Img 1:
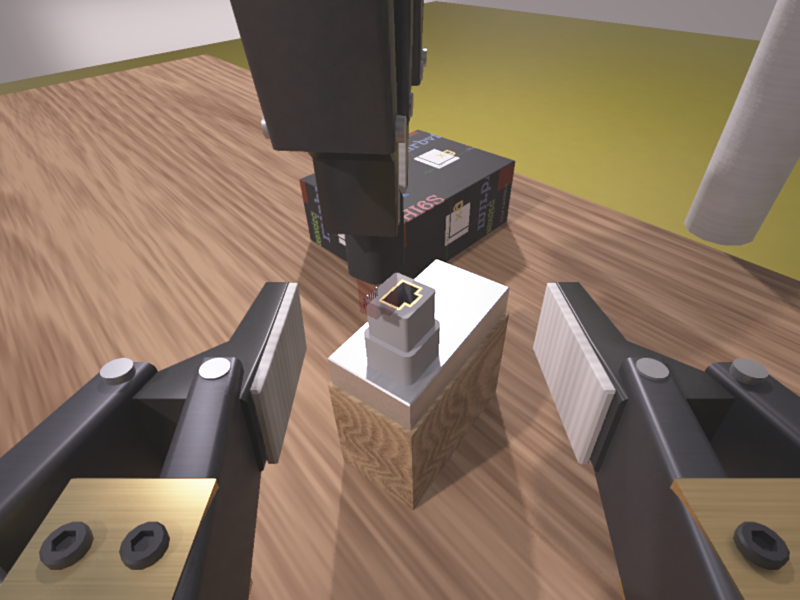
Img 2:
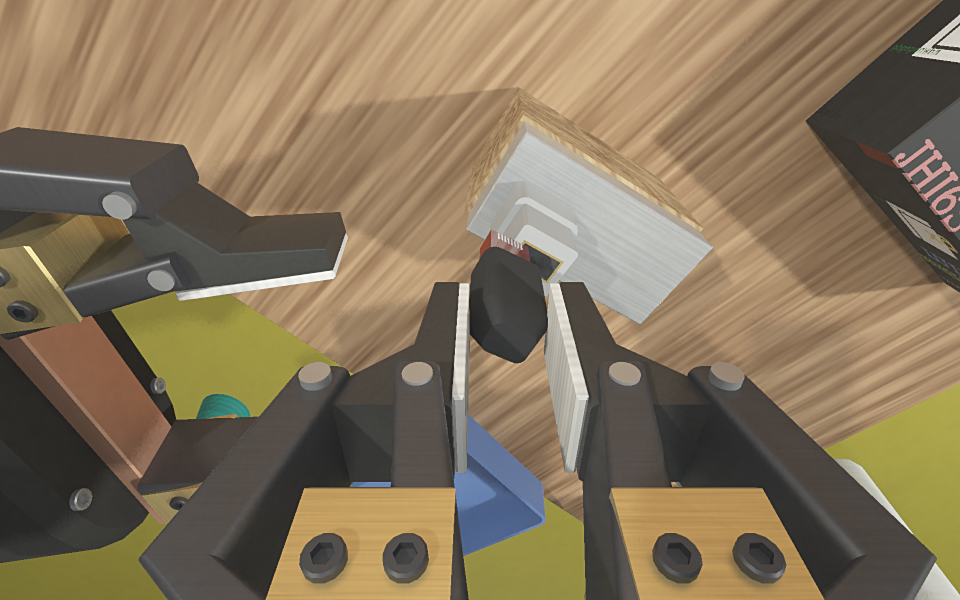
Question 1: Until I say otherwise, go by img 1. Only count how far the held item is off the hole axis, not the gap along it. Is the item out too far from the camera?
No
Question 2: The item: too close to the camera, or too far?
Too close
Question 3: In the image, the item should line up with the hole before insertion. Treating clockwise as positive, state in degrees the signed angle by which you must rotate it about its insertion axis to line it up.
+3°
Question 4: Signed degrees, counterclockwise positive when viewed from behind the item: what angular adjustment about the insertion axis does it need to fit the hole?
-3
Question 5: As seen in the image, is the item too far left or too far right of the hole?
Too far left
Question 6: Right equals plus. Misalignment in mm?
-7.3 mm
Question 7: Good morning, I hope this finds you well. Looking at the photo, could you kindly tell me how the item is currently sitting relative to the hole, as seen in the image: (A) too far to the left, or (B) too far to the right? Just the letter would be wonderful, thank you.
A
